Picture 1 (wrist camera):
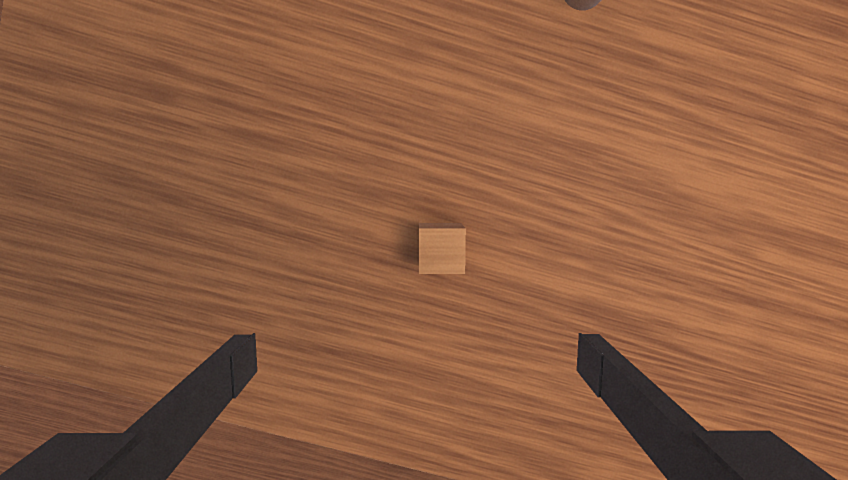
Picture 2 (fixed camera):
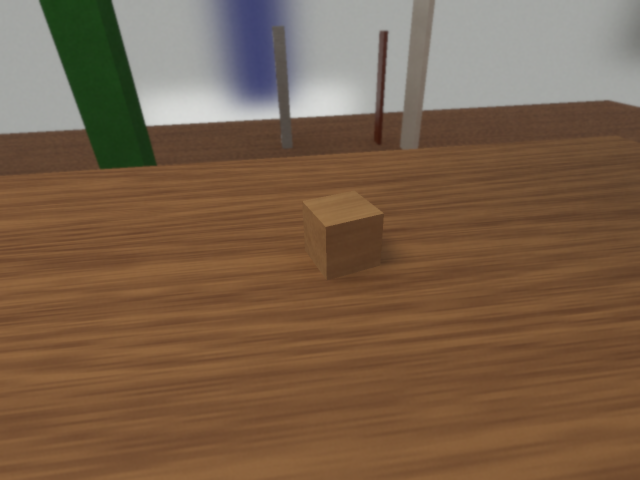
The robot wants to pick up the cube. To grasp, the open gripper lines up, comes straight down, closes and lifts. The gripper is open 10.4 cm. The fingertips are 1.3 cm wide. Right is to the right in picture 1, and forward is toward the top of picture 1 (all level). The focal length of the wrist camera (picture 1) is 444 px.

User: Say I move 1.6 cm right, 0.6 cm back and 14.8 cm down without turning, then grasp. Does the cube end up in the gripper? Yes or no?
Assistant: Yes

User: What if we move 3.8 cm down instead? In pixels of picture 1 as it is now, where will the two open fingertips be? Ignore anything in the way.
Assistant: (290, 314) and (544, 314)

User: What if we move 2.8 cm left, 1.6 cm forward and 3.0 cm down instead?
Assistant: (210, 280) and (480, 280)

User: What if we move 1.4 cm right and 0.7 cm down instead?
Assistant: (305, 343) and (610, 343)

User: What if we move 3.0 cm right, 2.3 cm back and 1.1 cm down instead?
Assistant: (355, 401) and (645, 400)

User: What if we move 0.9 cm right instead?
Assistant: (284, 352) and (604, 351)

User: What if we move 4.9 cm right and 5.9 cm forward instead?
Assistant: (408, 165) and (747, 167)

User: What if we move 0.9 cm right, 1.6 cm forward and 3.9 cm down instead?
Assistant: (310, 276) and (566, 276)
